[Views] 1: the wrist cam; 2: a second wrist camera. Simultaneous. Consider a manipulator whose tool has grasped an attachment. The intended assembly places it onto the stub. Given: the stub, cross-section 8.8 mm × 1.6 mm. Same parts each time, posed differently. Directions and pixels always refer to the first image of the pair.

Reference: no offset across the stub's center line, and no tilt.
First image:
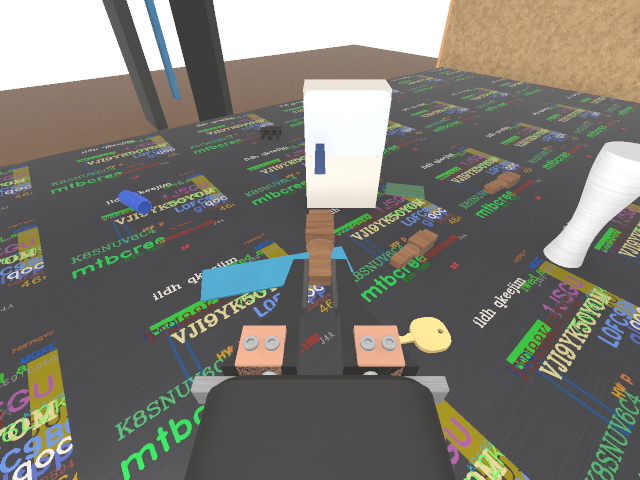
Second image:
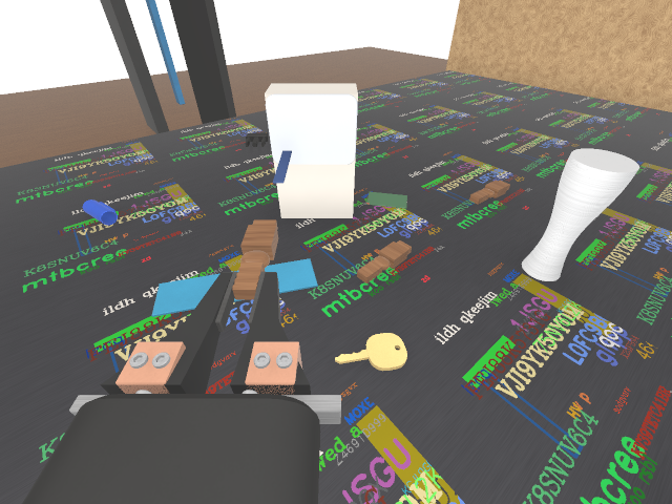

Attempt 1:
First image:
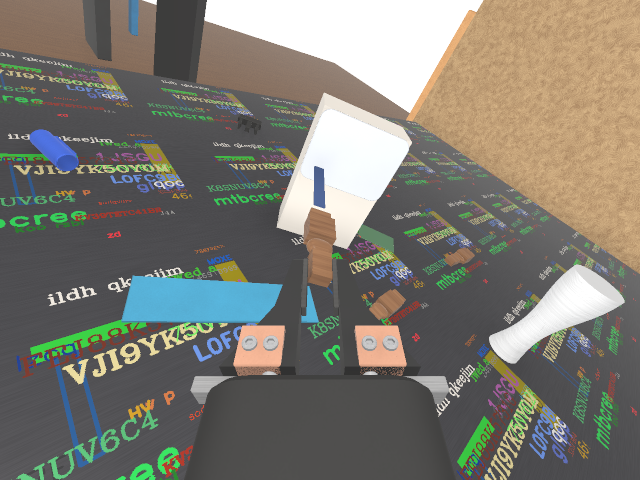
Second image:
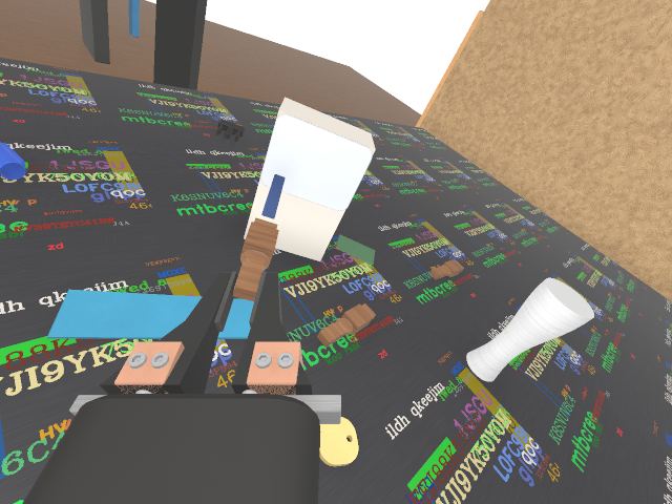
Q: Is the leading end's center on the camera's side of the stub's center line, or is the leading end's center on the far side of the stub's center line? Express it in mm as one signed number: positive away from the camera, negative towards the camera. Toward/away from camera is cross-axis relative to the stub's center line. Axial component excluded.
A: 0
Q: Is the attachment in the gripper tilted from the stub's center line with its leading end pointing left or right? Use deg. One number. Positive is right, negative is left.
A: 0
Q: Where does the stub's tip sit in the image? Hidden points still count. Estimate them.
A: (319, 206)

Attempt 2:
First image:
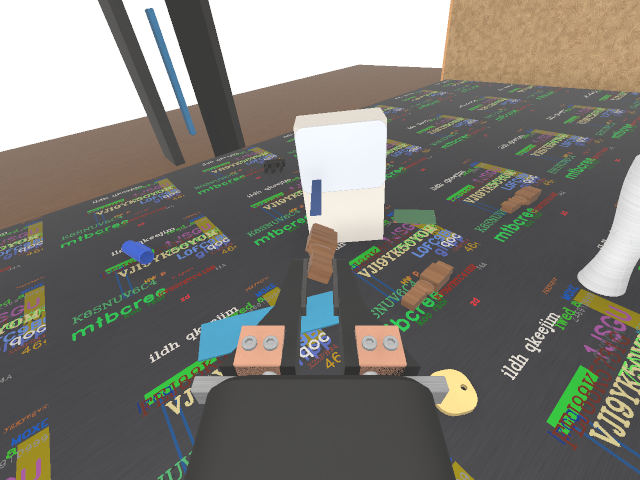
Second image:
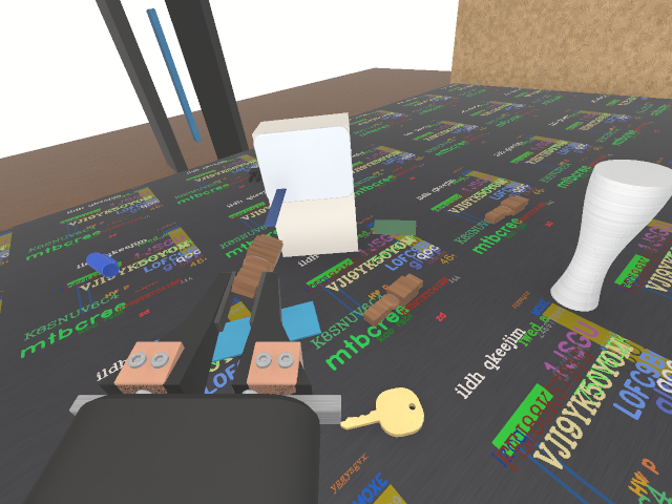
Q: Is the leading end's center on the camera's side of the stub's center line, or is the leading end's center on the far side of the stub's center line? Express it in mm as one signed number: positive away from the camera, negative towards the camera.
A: -2
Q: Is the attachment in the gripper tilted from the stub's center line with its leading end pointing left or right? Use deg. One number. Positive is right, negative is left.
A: 2
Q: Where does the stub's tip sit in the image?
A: (315, 214)
